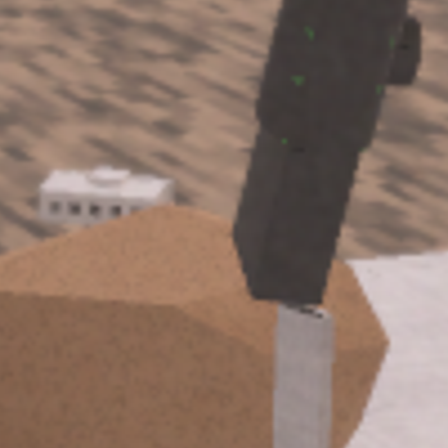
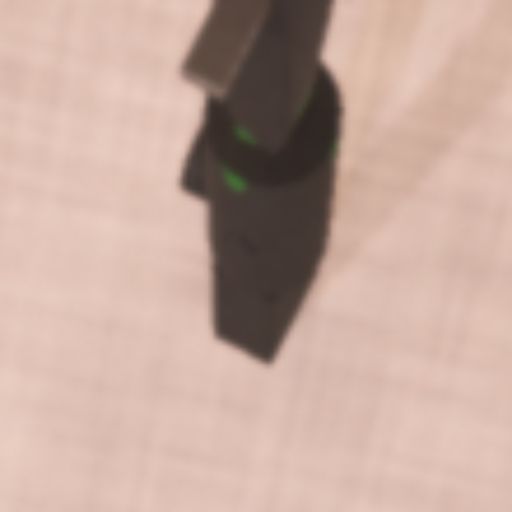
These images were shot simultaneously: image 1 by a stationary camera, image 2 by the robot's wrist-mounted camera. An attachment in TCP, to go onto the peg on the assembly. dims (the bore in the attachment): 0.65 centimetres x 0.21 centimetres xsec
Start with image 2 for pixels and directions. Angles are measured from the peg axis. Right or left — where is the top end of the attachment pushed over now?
It is pushed over to the right.
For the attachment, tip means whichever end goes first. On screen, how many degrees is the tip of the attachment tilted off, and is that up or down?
19°, down
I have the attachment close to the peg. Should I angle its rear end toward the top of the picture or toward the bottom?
Bottom
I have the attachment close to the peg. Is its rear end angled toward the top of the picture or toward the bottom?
Top
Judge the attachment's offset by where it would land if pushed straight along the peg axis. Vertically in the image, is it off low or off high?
Low
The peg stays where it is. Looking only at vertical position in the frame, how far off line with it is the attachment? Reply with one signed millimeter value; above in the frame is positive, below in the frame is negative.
-4 mm
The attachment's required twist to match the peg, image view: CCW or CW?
CCW
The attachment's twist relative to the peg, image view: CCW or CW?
CW
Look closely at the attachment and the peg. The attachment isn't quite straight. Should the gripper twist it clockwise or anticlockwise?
anticlockwise
